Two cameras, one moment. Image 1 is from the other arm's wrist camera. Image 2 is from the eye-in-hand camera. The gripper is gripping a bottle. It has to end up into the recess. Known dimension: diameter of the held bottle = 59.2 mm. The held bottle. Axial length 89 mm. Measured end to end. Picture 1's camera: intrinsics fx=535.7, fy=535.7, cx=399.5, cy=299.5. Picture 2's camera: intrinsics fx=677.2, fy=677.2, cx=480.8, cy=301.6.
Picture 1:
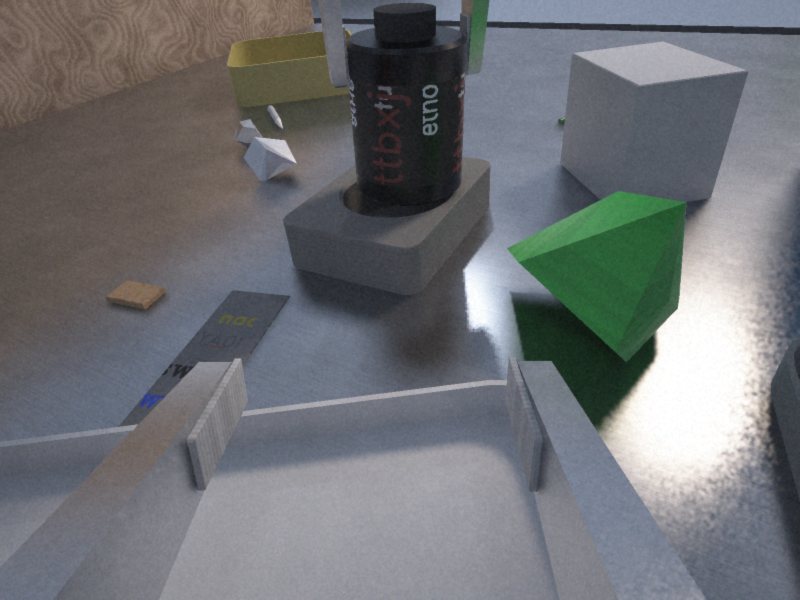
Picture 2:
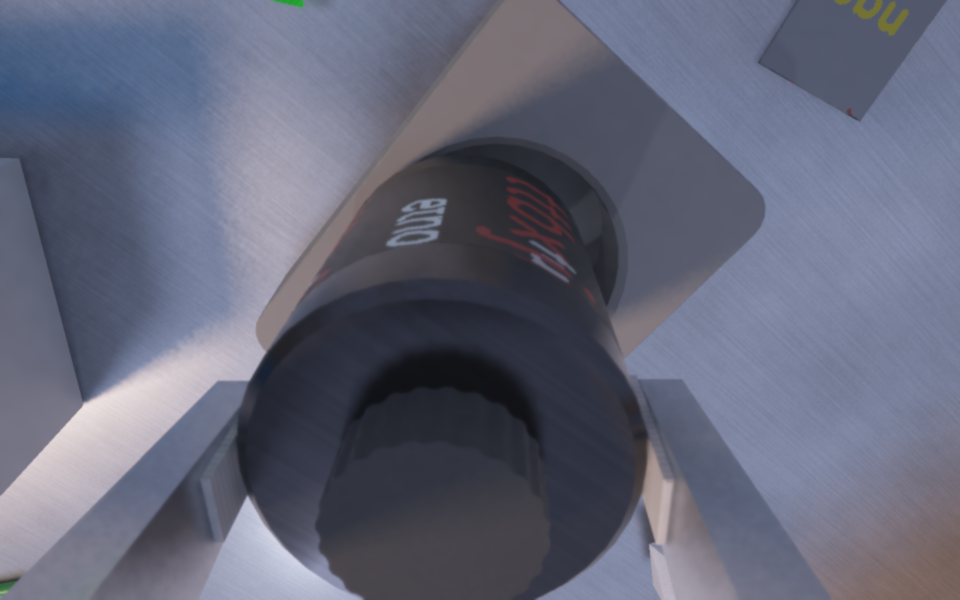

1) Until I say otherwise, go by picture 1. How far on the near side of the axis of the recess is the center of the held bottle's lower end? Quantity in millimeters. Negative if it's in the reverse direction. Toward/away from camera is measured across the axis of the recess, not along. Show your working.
Picture 1: leading end at (409, 183), recess at (396, 189)
Picture 2: leading end at (464, 273), recess at (495, 270)
Let g be the gap along the axis, d the offset away from picture 1's camera, and s the offset to the right in picture 1
s ≈ 7.6 mm
In picture 1 it looks 2.9 mm out along the axis: 0.91 g + 0.42 d - 0.01 s = 2.9
In picture 2 it looks -0.1 mm out along the axis: 0.38 g + 0.89 d - 0.25 s = -0.1
Solving: g = 2.9 mm, d = 0.8 mm
Final answer: -0.8

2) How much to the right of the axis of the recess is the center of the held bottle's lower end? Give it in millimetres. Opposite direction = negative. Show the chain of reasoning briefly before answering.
Leading end at (409, 183), recess at (396, 189)
Gap along the axis ≈ 2.9 mm
Pushed straight in, it lands at (409, 188)
Its miss has a component of 13.2 px right
Scale that way ≈ 1.74 px/mm
Offset = 13.2 / 1.74 = 7.6 mm
Final answer: 7.6
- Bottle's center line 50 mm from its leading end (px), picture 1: (406, 93)
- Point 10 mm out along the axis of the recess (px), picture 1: (395, 173)
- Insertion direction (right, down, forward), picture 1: [0.08, 0.80, 0.60]
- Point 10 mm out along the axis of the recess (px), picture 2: (496, 286)
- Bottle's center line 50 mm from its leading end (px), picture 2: (452, 377)
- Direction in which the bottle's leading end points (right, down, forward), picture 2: [0.02, -0.41, 0.91]
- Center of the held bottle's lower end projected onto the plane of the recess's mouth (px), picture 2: (464, 268)
